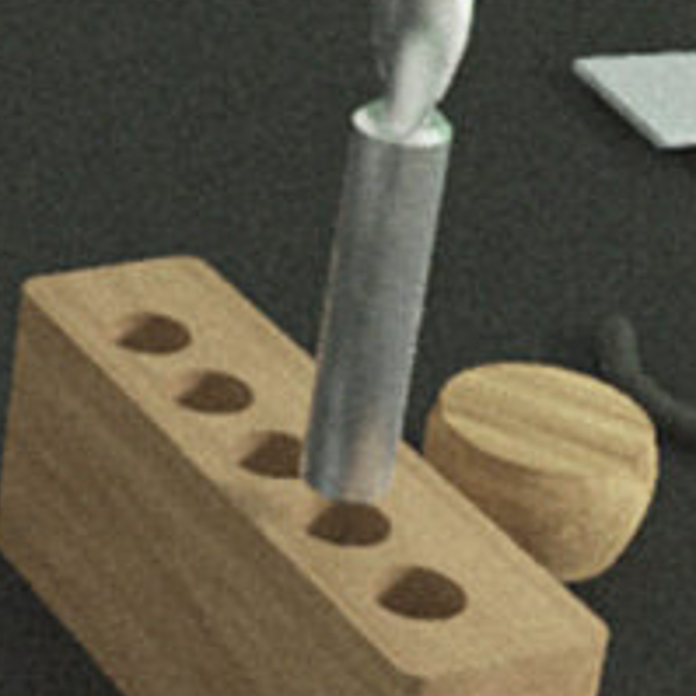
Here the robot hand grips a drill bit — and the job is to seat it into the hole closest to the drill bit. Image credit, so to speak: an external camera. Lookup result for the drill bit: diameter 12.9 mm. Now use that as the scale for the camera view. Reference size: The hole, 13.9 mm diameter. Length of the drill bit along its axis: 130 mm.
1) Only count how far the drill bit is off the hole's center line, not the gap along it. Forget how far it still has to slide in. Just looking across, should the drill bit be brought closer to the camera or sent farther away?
farther away
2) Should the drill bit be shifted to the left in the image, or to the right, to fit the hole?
It should be shifted to the right.
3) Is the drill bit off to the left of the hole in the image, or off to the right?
It's off to the left.
